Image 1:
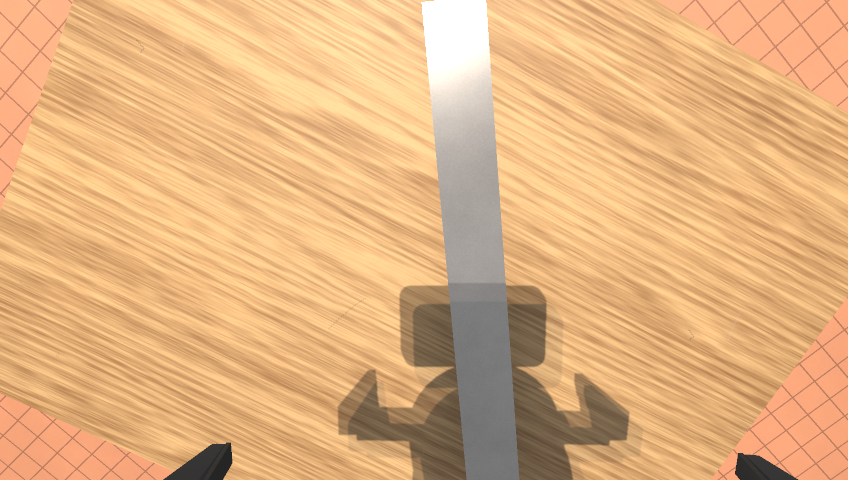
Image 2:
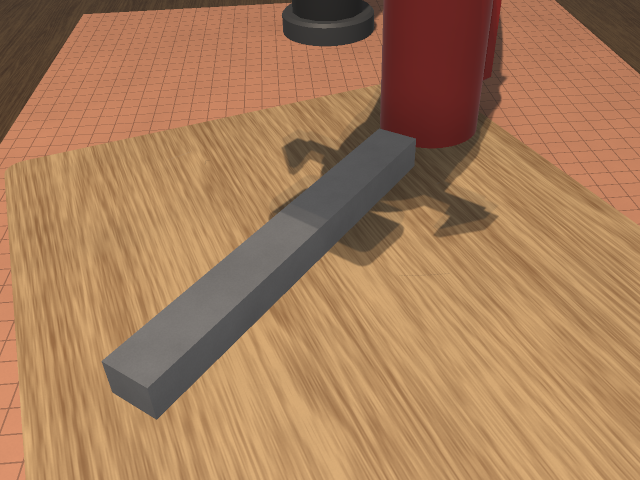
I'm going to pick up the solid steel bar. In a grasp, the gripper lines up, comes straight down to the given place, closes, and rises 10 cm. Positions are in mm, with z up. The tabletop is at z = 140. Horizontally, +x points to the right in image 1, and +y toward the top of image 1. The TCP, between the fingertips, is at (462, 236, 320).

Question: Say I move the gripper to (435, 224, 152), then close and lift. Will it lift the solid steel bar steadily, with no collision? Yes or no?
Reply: No

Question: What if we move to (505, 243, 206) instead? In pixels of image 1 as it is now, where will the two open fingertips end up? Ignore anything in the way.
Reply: (443, 259) and (692, 263)

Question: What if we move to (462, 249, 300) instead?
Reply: (259, 346) and (695, 354)

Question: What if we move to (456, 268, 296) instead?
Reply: (230, 259) and (670, 265)
